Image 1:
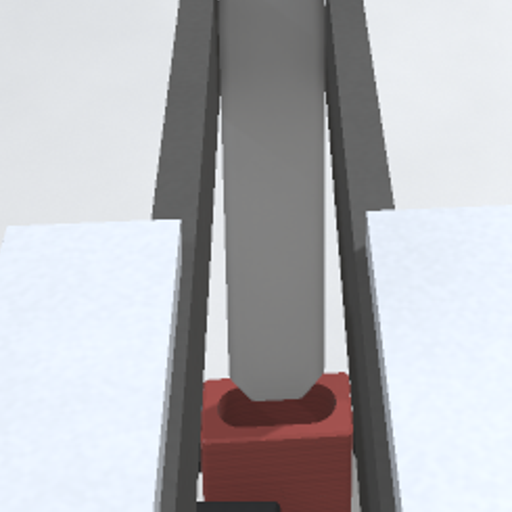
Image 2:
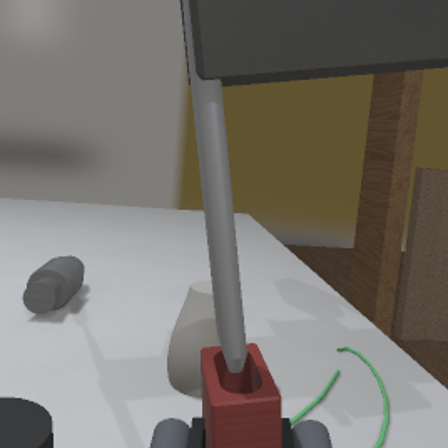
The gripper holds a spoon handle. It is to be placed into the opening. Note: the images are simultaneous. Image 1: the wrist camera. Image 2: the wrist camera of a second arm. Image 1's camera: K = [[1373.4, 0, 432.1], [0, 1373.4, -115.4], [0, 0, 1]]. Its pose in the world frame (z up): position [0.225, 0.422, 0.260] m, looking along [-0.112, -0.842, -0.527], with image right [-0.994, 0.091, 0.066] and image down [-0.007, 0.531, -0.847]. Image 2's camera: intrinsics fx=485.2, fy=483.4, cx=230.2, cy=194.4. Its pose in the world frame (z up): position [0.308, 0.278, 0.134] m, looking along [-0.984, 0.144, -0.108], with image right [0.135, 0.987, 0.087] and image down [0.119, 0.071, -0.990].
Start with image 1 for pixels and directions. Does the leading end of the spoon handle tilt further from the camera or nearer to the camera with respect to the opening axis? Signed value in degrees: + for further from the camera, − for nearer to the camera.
-4
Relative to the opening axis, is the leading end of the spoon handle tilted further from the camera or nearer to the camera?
Nearer
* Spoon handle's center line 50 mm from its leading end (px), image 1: [272, 86]
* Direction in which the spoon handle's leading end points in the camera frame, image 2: [0.09, 0.98, 0.15]
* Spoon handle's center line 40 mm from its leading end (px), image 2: [211, 144]
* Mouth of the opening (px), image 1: [277, 404]
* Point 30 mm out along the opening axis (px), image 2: [233, 209]
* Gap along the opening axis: 1.5 mm
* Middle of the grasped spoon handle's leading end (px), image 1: [277, 393]
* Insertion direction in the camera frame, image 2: [0.02, 0.99, 0.14]
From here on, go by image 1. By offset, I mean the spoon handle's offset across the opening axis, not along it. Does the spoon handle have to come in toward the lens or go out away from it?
in
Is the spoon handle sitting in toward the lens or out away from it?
out
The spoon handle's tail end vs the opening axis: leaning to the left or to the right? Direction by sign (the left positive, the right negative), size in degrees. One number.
0
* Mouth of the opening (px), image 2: [236, 369]
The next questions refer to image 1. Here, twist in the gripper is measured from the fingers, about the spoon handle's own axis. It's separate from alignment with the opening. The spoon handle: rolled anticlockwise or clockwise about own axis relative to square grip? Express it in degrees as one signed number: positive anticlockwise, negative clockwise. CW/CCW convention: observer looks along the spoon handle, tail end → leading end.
0
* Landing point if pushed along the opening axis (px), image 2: [233, 369]
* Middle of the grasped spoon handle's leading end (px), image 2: [233, 362]
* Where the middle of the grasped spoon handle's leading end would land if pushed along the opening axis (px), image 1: [277, 401]
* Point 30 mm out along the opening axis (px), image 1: [275, 238]
